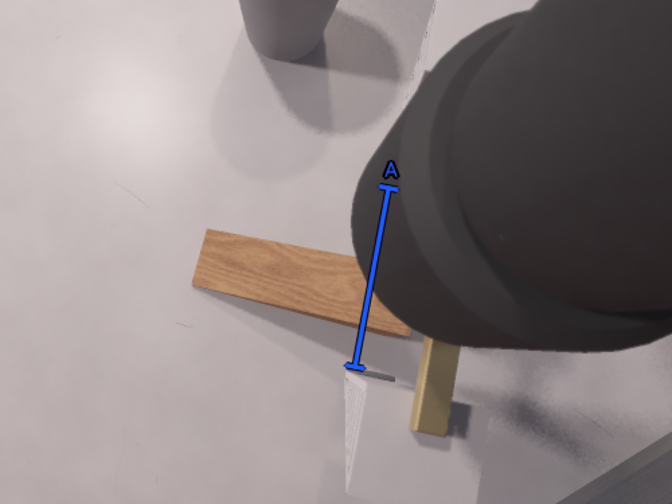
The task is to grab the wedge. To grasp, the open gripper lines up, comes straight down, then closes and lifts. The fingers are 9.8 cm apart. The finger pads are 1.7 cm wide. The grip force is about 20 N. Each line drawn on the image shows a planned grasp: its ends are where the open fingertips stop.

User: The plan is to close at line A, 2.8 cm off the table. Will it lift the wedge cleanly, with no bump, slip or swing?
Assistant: Yes.
